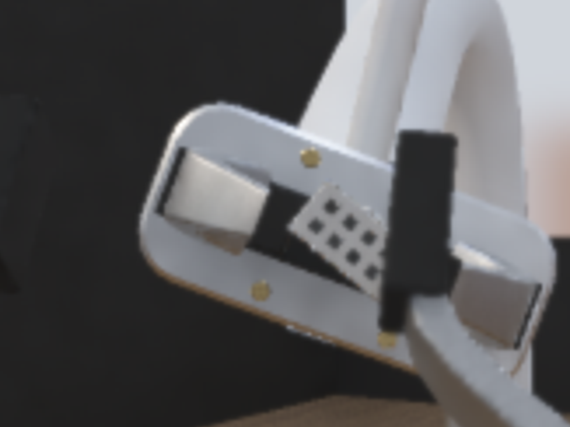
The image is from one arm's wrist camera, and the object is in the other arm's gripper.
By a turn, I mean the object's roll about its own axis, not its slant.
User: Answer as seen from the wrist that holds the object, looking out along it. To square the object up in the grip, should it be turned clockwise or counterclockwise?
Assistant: clockwise

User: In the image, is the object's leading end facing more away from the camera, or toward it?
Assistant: toward
